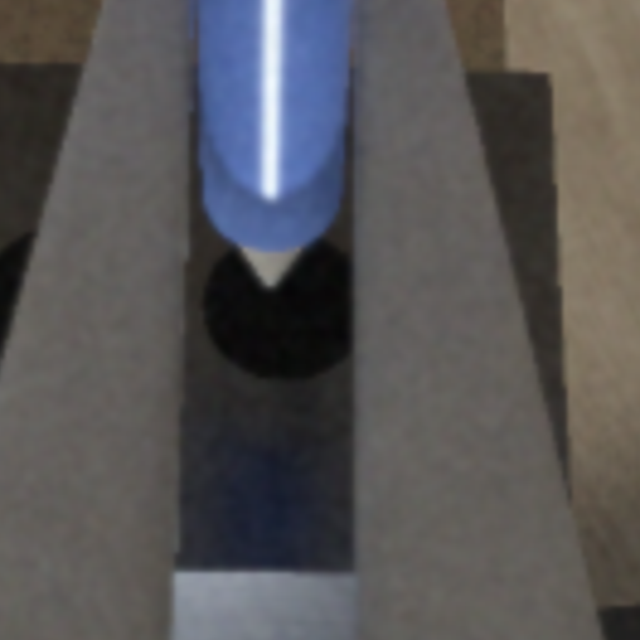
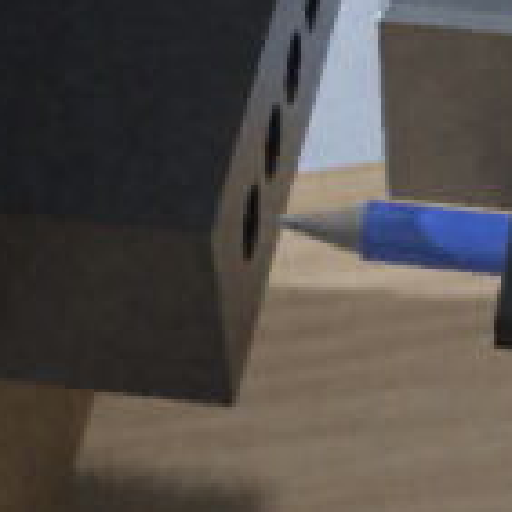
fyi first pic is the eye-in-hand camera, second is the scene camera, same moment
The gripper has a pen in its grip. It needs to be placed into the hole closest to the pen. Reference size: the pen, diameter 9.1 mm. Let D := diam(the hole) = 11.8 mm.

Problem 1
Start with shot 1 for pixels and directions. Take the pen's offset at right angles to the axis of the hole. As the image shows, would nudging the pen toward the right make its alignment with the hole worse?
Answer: No
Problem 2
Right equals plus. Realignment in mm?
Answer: 1.1 mm
